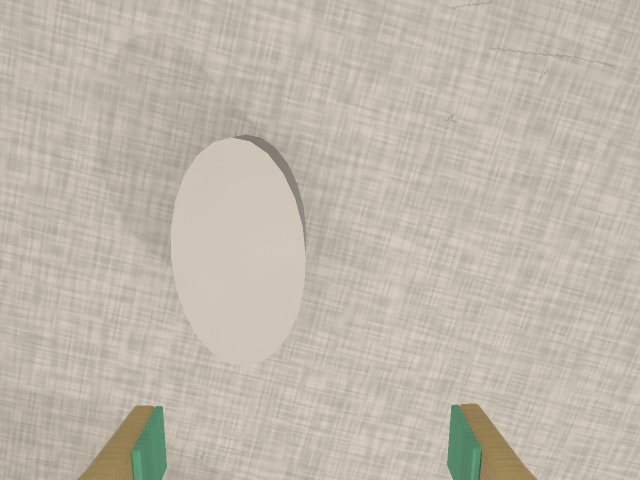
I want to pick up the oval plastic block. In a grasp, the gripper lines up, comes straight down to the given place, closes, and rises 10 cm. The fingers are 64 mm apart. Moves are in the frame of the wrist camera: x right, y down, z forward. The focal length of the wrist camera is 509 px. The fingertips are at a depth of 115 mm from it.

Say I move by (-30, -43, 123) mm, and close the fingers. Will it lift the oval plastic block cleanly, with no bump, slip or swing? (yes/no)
yes

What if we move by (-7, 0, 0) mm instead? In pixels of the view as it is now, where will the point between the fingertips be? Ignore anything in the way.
(279, 435)
